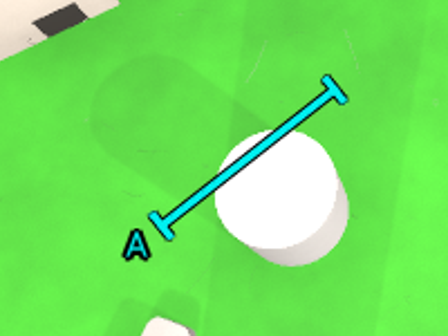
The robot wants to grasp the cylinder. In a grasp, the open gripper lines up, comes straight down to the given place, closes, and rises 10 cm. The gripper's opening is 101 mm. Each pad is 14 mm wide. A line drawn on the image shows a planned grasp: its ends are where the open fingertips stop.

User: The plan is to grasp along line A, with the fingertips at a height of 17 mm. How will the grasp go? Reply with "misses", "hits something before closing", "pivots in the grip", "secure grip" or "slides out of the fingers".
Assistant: slides out of the fingers
